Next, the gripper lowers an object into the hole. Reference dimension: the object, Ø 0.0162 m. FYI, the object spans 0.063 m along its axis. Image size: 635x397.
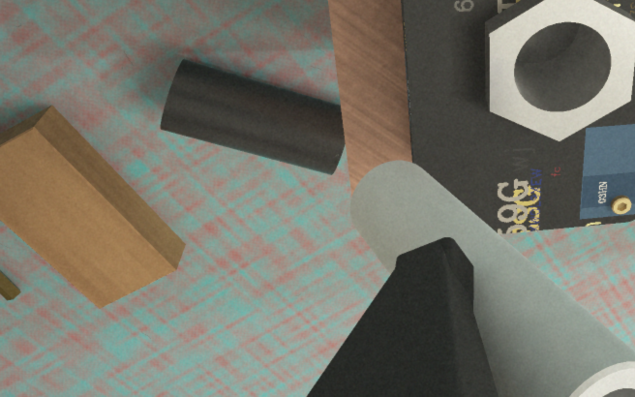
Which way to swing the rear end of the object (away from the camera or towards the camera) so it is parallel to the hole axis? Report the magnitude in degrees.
away, 6°
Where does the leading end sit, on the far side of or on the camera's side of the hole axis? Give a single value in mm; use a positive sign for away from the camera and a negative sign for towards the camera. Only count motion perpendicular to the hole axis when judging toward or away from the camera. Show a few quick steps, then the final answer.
Leading end at [393, 202], hole at [562, 68]
Gap along the axis ≈ 10.9 mm
Pushed straight in, it lands at [391, 169]
Its miss has a component of 53.7 px away from the camera
Scale that way ≈ 4.52 px/mm
Offset = 53.7 / 4.52 = 11.9 mm
Final answer: 11.9
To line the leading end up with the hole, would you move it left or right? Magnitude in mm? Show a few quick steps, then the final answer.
Leading end at [393, 202], hole at [562, 68]
Gap along the axis ≈ 10.9 mm
Pushed straight in, it lands at [391, 169]
Its miss has a component of 191.5 px left
Scale that way ≈ 5.24 px/mm
Offset = 191.5 / 5.24 = 36.5 mm
Final answer: right, 36.5 mm
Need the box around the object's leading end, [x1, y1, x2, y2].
[350, 160, 433, 243]
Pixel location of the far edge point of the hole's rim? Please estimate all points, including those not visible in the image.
[570, 110]
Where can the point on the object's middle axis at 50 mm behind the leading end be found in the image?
[542, 360]
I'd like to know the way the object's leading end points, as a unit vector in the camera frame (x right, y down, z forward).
[-0.45, -0.26, 0.85]
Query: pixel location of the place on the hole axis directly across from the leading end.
[577, 95]
